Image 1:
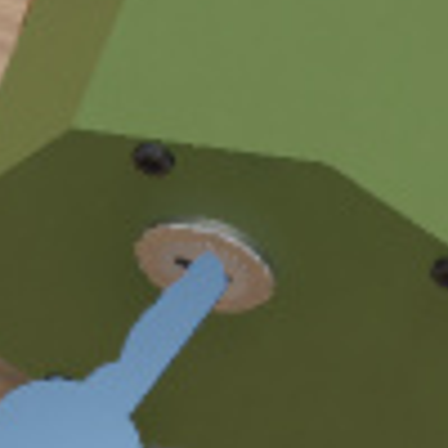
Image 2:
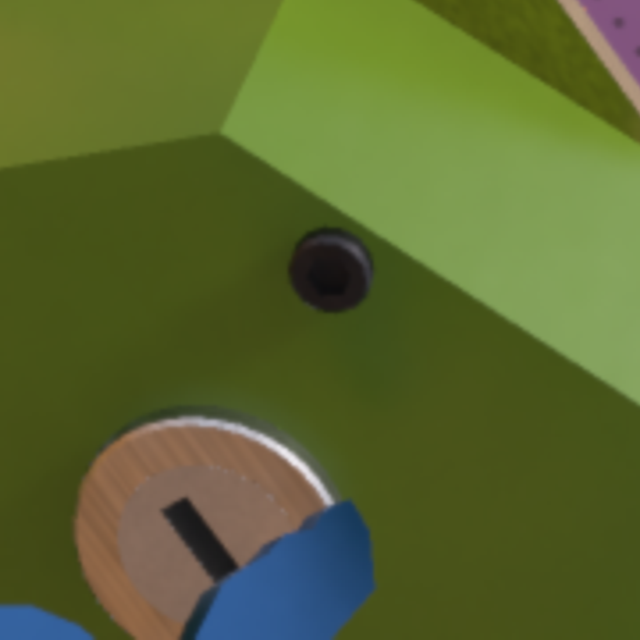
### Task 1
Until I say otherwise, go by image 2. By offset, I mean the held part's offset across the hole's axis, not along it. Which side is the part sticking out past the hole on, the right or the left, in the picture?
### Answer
right
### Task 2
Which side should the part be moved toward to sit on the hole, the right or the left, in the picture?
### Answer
left
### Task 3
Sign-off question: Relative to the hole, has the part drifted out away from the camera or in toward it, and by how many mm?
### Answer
In toward the camera, 10.9 mm
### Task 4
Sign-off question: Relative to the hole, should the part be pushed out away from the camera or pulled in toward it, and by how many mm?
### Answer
Out away from the camera, 10.9 mm
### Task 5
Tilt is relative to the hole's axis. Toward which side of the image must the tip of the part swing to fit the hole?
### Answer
Left
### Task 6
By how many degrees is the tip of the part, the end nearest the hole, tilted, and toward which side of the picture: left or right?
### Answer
20° to the right
